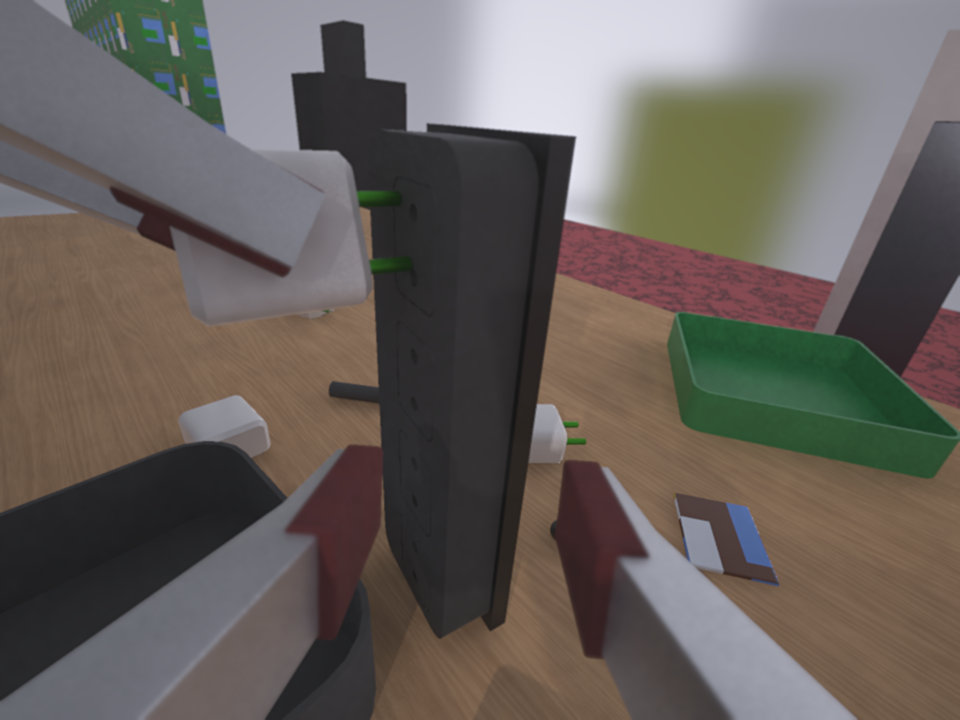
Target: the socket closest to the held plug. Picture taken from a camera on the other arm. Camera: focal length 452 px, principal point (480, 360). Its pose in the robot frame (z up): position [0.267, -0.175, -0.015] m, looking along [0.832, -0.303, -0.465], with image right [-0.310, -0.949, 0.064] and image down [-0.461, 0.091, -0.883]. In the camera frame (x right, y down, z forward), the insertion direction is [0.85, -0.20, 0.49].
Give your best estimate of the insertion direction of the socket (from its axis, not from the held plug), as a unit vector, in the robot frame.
[0.24, -0.97, 0.00]
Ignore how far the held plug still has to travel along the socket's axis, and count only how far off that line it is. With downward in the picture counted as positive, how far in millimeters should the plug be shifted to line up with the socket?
+4.6 mm
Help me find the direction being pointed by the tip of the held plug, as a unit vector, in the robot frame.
[0.24, -0.97, 0.00]
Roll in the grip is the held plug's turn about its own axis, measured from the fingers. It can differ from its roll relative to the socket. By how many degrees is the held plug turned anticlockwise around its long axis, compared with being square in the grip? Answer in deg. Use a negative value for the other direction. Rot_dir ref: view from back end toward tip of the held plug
0
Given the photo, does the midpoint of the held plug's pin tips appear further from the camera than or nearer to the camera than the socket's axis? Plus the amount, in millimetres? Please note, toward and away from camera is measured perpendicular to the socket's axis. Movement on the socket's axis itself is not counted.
further, 4.1 mm
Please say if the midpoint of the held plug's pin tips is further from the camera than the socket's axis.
yes
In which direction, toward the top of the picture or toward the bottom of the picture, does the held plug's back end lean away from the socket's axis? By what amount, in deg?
0°
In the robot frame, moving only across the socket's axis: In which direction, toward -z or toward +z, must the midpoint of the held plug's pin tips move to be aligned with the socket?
-z
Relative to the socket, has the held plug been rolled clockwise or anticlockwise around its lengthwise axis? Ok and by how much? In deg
anticlockwise, 23°
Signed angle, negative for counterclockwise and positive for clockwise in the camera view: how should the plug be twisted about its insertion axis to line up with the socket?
23°
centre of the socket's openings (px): (413, 246)
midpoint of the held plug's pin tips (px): (404, 231)
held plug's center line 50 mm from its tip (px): (214, 243)
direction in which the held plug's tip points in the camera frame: [0.85, -0.20, 0.49]
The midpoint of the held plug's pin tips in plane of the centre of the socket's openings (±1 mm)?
yes
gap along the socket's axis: 0.4 mm
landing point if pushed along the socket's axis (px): (406, 231)
